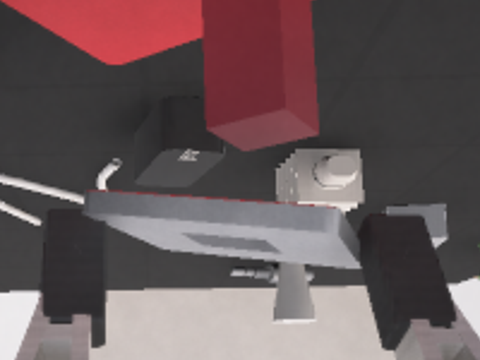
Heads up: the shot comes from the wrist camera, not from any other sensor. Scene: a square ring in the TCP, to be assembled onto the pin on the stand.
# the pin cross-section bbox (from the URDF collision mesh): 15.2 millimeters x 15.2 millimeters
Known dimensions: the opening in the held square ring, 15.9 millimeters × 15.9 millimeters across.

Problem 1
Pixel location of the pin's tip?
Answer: (263, 131)

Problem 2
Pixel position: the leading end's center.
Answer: (235, 221)

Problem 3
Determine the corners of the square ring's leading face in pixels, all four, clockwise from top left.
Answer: (81, 188), (340, 205), (365, 249), (166, 231)

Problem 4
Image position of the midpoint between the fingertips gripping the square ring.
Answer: (233, 226)

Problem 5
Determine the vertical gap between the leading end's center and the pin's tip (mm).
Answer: 15.3

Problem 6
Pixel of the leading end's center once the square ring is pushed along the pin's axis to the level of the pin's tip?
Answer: (231, 142)

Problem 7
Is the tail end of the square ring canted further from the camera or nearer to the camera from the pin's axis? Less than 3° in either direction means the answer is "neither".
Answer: Further

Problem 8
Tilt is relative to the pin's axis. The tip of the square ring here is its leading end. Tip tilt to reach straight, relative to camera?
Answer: 4.2° away from the camera.

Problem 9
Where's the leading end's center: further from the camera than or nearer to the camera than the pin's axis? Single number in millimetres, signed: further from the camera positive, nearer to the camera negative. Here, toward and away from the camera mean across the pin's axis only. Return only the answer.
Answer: +4.4

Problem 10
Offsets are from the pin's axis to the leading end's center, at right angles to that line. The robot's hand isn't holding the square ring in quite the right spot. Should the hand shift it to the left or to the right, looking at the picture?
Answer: It should shift it to the right.

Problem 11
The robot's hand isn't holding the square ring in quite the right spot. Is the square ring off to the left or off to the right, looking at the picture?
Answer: It's off to the left.

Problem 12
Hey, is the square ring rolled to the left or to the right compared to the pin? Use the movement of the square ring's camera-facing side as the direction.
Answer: Right

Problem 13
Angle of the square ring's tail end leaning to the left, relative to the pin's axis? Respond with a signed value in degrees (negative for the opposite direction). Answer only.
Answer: +10.1

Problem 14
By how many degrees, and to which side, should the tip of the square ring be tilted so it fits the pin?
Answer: 10.1° to the left

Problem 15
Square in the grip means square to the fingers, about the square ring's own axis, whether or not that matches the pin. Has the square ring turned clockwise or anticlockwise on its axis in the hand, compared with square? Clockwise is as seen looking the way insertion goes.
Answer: Anticlockwise

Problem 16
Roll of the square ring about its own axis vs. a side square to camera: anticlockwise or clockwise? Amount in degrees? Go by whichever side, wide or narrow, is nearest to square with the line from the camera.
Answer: 15.8° anticlockwise
